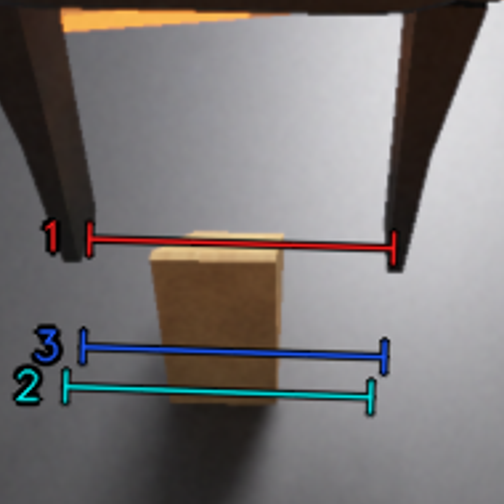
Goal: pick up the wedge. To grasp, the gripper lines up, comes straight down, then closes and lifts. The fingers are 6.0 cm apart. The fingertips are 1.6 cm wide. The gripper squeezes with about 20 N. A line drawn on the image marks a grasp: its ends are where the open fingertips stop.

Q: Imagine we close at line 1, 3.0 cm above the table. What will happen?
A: It's held firmly, and lifts cleanly.
